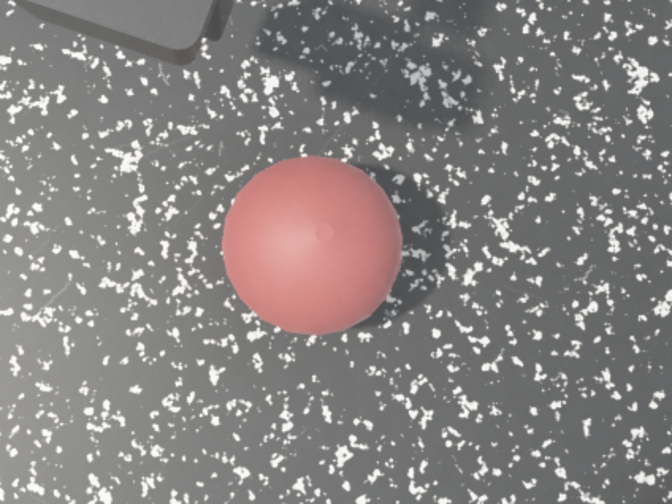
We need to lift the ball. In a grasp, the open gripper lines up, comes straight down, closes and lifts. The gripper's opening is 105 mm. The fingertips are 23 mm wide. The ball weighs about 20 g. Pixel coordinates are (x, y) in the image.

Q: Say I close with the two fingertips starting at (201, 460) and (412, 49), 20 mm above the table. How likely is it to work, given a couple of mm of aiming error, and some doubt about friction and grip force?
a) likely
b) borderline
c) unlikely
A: a
